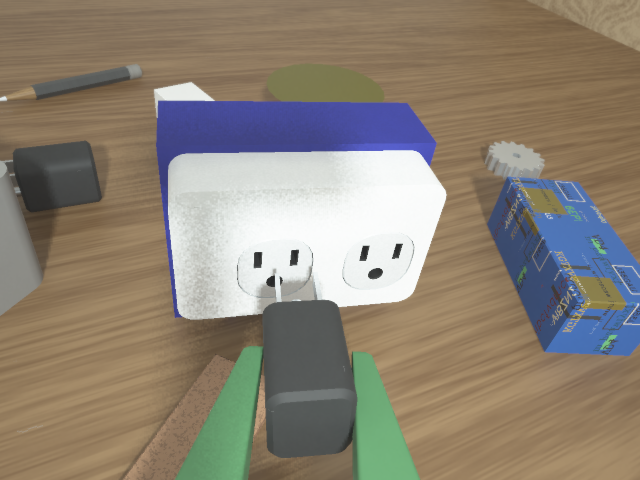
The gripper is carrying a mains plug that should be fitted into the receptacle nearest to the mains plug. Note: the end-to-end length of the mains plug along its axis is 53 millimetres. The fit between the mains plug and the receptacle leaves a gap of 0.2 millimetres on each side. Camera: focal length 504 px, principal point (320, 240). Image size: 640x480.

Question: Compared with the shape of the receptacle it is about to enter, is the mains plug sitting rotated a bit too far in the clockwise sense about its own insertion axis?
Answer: No

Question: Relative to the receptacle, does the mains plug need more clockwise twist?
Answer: Yes.

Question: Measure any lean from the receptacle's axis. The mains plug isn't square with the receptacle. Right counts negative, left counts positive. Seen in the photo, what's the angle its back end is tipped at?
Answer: 5°

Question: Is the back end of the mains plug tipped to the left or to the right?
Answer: left

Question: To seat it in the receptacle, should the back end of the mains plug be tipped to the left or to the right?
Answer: right

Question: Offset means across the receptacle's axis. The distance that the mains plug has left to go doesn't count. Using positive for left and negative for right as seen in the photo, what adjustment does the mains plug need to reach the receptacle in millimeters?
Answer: +5.3 mm

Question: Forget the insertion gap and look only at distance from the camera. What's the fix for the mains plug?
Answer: Move it toward the camera.

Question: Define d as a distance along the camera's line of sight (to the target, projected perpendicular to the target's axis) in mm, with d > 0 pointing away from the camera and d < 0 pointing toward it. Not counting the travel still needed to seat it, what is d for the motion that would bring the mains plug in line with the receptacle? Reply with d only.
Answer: -1.8

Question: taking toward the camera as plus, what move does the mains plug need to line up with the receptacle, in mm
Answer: +1.8 mm

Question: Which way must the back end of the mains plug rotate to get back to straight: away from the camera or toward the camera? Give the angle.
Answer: Away from the camera, 6°

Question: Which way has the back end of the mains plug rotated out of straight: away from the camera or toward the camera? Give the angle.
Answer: Toward the camera, 6°
